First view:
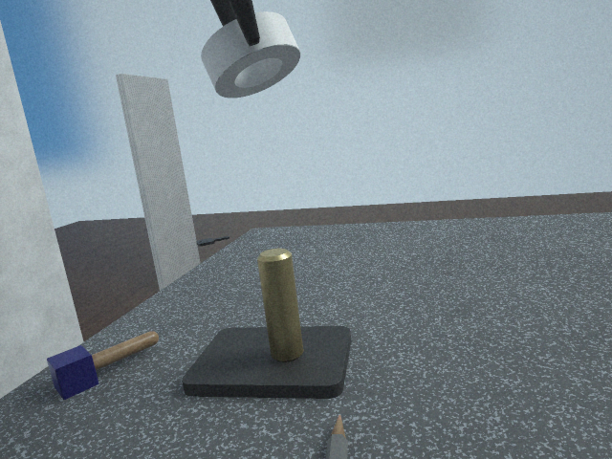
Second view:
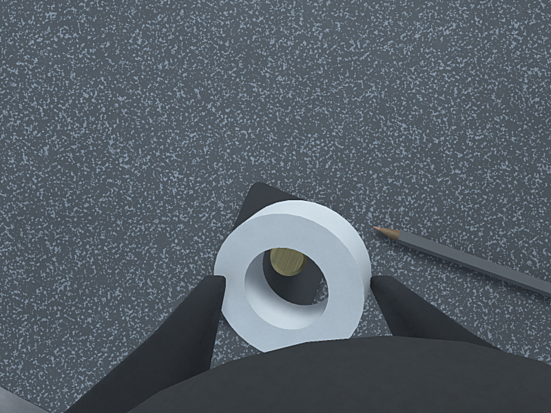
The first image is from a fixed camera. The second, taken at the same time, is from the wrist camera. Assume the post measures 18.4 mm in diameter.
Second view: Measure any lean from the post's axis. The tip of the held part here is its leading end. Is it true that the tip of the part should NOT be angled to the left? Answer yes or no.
no
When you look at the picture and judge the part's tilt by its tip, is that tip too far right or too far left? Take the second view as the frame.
The tip is too far right.
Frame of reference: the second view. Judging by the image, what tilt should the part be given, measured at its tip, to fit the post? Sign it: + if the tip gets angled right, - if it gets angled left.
-18°
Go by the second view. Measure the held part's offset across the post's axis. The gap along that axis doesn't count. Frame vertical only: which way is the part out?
Toward the top
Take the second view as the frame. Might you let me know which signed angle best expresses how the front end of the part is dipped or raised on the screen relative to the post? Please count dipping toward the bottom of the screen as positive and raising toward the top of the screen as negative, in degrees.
-15°
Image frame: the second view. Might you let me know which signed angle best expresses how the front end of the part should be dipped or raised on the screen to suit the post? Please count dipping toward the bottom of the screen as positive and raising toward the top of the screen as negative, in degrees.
+15°
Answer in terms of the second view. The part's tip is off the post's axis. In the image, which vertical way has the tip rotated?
Up
